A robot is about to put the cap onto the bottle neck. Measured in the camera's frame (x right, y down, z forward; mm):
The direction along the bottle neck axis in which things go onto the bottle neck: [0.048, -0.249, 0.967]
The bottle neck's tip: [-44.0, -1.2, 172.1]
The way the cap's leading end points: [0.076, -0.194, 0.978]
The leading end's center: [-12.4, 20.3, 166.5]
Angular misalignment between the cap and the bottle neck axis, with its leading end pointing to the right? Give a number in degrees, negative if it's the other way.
2
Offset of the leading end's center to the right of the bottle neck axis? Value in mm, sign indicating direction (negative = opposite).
32.1
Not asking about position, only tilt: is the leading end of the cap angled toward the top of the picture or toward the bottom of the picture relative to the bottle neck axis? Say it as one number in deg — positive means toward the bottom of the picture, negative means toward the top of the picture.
3
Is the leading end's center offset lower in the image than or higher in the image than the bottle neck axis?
Lower
